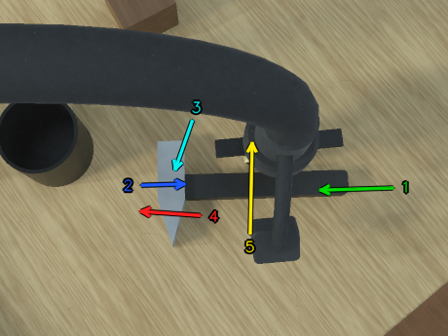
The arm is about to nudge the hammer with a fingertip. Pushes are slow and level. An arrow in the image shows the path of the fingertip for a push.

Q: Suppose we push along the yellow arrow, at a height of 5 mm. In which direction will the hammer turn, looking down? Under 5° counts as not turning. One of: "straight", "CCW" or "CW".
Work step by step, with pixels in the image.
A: The push goes from (250, 233) to (252, 143).
In the image, it goes mostly up.
The center of mass is at (180, 184).
The push's line passes right of the center of mass.
Pushing up, right of the center of mass, turns it counterclockwise.
Answer: CCW
